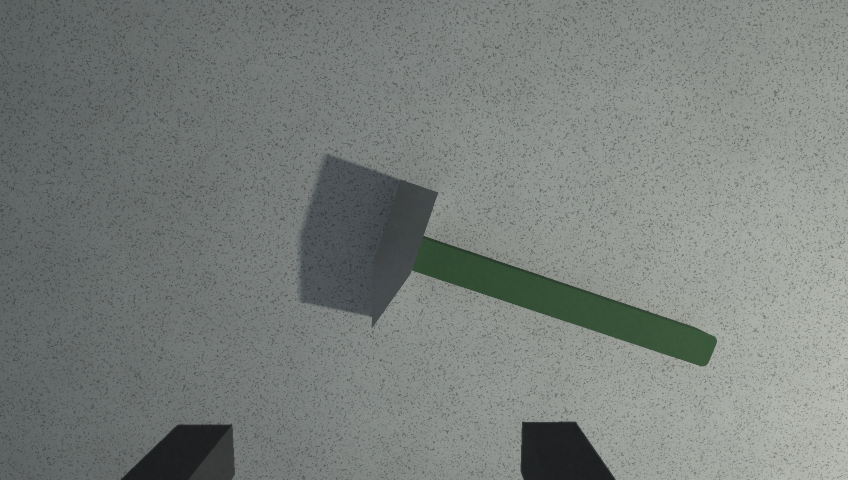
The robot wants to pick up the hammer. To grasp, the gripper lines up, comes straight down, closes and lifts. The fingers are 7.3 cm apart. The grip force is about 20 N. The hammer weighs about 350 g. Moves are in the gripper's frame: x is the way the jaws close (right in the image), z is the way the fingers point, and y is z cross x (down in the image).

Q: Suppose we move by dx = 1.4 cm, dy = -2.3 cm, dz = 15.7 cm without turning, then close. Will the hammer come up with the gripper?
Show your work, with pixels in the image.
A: Open fingertips: (364, 260) and (481, 259)
Their height above the table: 1.4 cm
Way in: a finger hits the hammer at (503, 265).
Answer: No

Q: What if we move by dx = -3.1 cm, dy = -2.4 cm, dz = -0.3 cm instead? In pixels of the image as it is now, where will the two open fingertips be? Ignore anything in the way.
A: (99, 361) and (400, 359)

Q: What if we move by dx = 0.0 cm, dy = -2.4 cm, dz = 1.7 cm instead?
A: (256, 333) and (508, 332)
